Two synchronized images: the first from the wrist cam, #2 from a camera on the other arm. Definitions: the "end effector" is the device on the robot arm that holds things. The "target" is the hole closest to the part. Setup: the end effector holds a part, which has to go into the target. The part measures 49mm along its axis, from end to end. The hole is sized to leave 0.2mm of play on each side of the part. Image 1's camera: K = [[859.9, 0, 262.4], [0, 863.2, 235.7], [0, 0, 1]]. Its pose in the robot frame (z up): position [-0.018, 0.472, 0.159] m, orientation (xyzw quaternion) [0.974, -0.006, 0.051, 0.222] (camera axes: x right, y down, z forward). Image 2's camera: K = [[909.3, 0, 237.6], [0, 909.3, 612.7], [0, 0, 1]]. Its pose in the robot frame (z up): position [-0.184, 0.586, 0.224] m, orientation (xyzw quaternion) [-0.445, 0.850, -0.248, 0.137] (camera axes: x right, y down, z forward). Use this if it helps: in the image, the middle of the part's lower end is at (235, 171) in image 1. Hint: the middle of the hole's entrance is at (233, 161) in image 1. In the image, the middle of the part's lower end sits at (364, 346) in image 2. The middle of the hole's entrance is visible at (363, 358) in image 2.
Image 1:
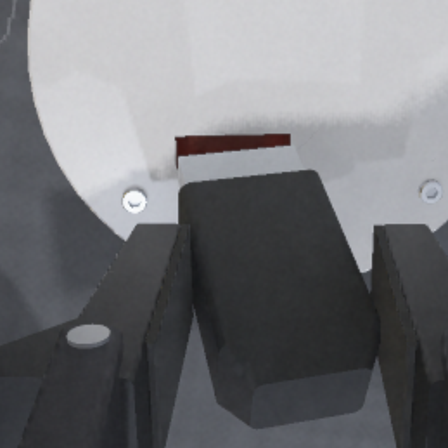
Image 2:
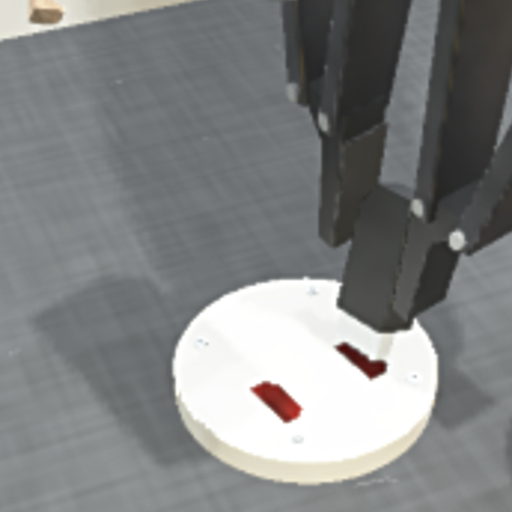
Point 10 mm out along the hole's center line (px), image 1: (237, 181)
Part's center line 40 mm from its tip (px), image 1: (293, 348)
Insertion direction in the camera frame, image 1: [-0.10, -0.43, 0.90]
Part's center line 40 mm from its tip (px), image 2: (399, 223)
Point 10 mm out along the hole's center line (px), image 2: (366, 334)
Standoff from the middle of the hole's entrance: 5.1 mm
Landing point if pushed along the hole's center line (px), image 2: (363, 357)
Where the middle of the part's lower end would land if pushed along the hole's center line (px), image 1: (233, 161)

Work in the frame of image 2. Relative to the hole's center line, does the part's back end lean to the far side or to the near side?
Far side

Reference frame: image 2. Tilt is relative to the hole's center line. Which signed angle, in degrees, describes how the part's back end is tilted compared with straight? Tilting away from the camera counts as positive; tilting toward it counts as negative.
+20°

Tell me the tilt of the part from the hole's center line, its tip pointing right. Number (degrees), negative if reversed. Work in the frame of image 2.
-8

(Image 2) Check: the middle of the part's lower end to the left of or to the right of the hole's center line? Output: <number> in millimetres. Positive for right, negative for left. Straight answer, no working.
0.0

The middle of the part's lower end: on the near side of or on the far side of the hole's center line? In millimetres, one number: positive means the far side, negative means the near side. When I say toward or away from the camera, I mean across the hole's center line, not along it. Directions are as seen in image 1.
0.0

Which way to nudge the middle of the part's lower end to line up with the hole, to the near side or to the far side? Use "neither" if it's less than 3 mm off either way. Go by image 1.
neither

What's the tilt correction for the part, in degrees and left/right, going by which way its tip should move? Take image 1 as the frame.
5° right

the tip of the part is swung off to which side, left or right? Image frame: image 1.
left
